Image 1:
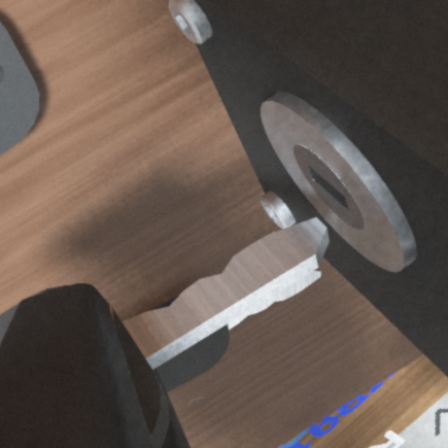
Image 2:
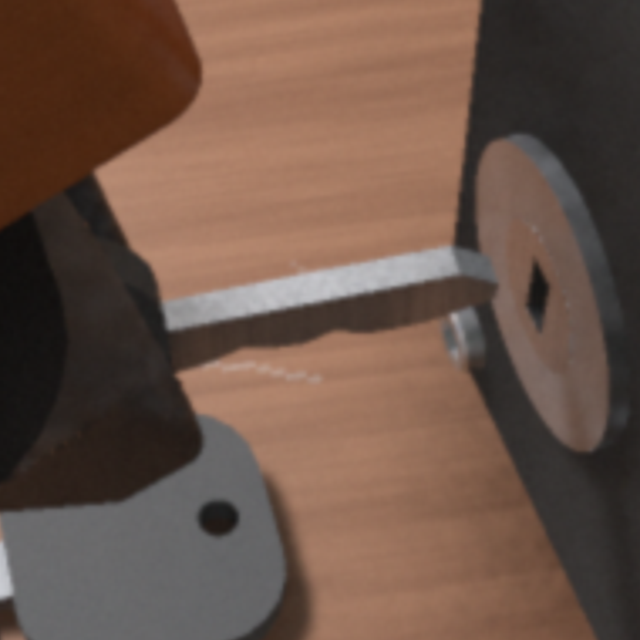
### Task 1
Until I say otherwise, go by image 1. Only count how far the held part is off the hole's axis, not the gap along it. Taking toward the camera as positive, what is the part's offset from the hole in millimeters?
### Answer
2.5 mm
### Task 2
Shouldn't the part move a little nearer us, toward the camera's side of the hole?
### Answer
No
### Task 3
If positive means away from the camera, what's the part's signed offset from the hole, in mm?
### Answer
-2.5 mm
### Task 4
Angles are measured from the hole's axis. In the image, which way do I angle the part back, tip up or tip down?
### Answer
Tip up
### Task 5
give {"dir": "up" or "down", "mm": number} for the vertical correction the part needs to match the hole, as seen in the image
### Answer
{"dir": "up", "mm": 3.4}
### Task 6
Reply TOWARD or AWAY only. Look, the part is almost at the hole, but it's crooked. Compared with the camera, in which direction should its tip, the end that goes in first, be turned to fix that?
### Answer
TOWARD
